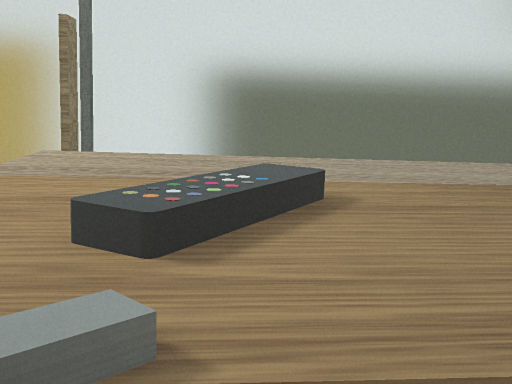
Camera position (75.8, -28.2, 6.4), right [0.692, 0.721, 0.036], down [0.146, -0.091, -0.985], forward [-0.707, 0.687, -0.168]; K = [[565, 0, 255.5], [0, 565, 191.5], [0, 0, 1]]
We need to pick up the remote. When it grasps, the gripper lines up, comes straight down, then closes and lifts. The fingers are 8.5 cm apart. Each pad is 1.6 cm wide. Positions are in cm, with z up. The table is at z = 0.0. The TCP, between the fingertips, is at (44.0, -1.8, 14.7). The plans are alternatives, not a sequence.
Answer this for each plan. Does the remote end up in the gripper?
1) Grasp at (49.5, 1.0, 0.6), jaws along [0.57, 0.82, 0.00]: No.
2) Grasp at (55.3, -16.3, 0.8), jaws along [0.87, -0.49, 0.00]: No.
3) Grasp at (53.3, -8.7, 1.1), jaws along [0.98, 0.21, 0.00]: Yes.
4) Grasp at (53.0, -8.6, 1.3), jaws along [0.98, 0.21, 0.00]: Yes.
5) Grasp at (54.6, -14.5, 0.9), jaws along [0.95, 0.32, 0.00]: Yes.
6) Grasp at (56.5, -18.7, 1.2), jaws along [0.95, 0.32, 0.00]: No.
